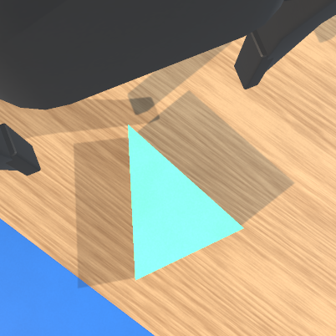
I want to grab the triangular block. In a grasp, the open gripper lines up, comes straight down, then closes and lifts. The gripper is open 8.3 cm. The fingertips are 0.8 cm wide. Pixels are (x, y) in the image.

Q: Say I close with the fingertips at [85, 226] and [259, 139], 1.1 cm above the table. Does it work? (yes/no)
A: yes
